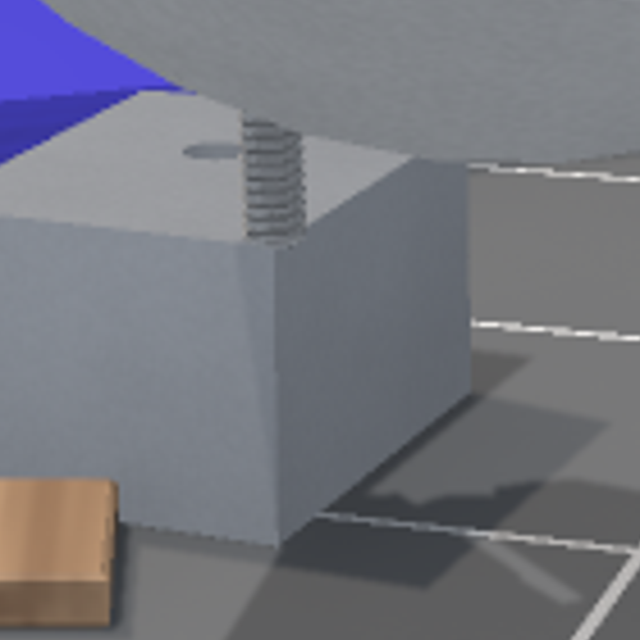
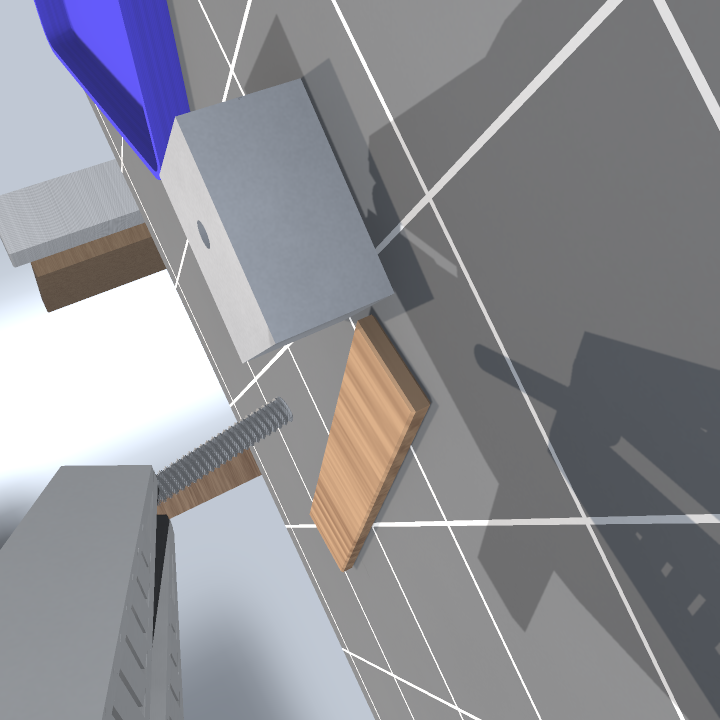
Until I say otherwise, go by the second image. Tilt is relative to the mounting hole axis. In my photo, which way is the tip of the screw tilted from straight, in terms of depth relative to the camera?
Away from the camera

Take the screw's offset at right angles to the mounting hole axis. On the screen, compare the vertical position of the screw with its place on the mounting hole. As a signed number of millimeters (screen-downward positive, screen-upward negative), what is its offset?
+33.9 mm

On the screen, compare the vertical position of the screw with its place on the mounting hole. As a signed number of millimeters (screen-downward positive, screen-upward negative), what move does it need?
-33.9 mm

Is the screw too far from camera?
No

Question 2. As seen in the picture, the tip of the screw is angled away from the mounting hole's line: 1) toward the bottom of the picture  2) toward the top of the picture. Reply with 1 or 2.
2

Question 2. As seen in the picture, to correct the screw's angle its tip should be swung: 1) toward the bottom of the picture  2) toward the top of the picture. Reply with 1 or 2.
1

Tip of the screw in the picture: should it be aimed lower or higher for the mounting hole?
lower
